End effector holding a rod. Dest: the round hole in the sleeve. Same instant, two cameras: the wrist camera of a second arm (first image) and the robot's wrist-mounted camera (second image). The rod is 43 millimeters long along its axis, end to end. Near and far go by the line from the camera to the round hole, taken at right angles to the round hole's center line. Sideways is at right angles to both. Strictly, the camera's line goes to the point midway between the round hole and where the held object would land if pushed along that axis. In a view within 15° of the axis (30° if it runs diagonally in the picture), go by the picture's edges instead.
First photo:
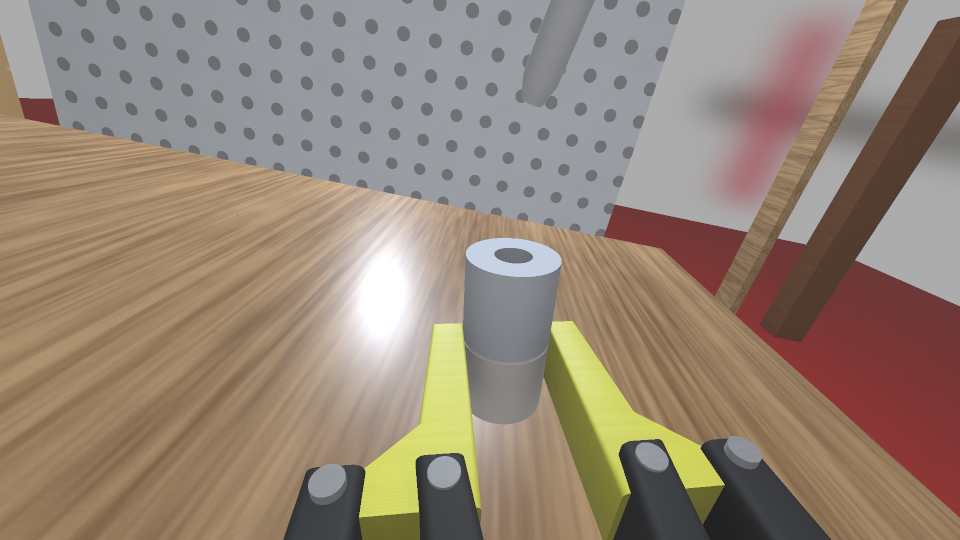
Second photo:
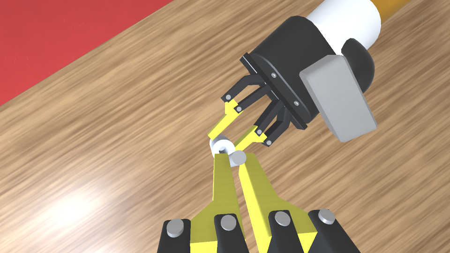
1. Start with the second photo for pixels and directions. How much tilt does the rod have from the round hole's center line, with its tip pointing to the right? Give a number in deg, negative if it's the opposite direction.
-11
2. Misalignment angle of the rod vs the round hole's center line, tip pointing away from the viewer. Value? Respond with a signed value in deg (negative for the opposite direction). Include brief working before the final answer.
Tip at (224, 163)
30 mm back along its center line: (233, 159)
If it were straight, that would be at (231, 181)
The difference has a component of 17.0 px toward the viewer
At about 1.84 px/mm, that's 17.0 / 1.84 = 9.2 mm
Its tail end leans asin(9.2 / 30) = 18° that way, so its tip points away from the viewer
Answer: 18
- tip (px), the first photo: (531, 101)
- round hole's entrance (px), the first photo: (513, 255)
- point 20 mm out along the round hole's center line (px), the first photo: (523, 157)
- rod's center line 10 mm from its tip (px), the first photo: (555, 43)
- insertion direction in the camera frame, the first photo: [-0.06, 0.90, 0.43]
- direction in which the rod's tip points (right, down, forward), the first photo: [-0.32, 0.73, 0.60]
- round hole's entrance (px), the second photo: (223, 151)
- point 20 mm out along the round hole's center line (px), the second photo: (227, 157)
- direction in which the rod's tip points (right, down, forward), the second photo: [-0.18, 0.28, 0.94]
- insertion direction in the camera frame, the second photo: [-0.16, -0.08, 0.98]
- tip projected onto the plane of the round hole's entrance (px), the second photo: (219, 152)
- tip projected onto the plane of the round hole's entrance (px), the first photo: (516, 248)
